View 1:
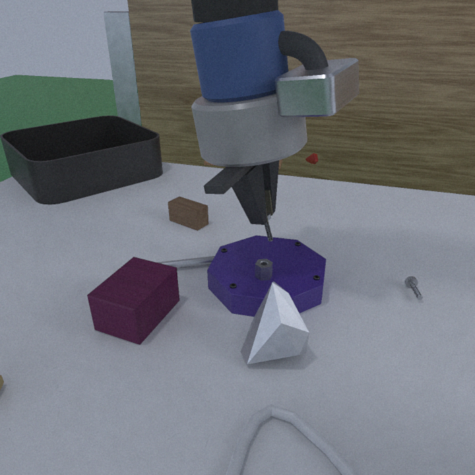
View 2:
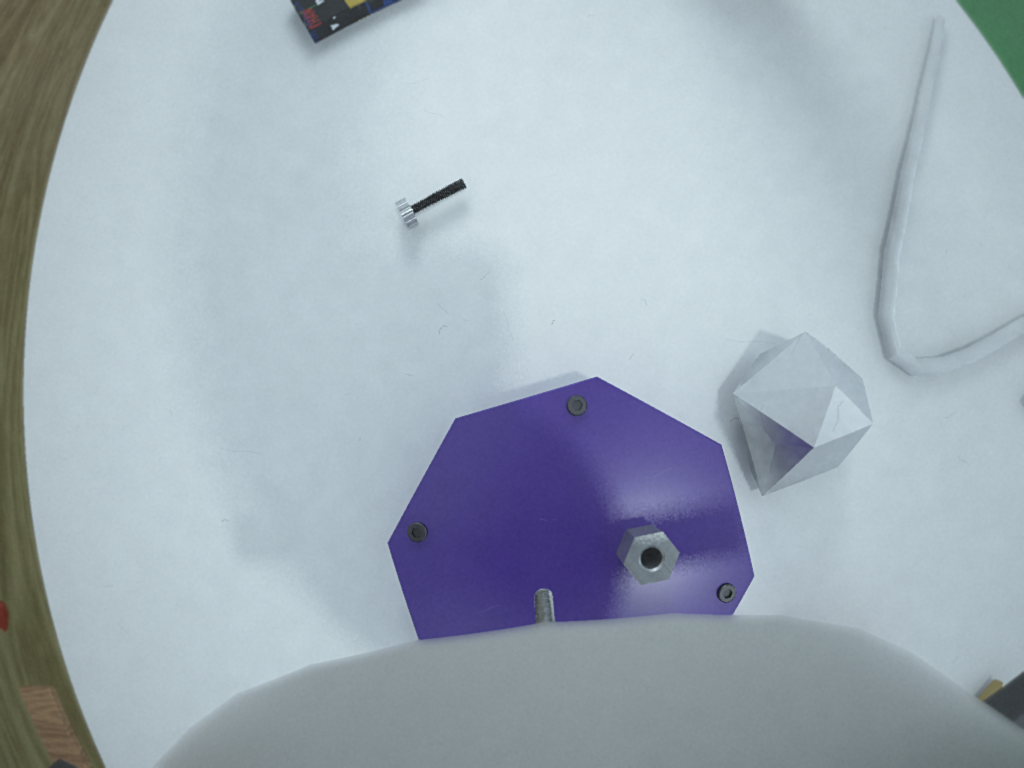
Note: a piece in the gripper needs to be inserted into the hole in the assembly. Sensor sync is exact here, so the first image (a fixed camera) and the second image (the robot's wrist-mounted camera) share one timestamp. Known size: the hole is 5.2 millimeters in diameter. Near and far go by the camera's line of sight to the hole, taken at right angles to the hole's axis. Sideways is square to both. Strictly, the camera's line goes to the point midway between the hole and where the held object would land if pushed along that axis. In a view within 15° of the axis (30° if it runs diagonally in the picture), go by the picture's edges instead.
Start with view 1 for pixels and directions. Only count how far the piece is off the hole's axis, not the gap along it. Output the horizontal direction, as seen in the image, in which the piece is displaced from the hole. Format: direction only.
right
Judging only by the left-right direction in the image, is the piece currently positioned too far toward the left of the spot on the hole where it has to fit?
No
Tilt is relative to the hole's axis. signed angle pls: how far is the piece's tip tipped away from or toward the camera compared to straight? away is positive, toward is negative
-5°
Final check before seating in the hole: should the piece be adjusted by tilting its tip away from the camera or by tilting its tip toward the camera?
It should be adjusted by tilting its tip 5° away from the camera.
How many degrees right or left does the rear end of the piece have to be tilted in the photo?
15° right.
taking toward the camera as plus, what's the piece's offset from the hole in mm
-25.1 mm
